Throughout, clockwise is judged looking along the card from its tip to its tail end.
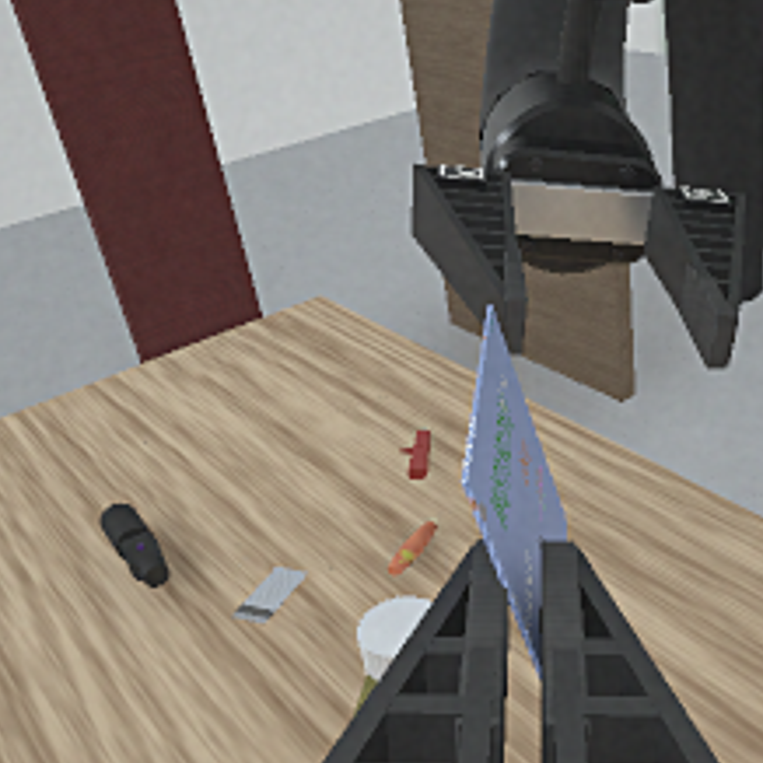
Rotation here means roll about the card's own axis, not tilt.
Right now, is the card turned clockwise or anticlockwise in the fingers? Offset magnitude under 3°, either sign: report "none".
Clockwise
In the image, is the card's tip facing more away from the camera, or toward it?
Away
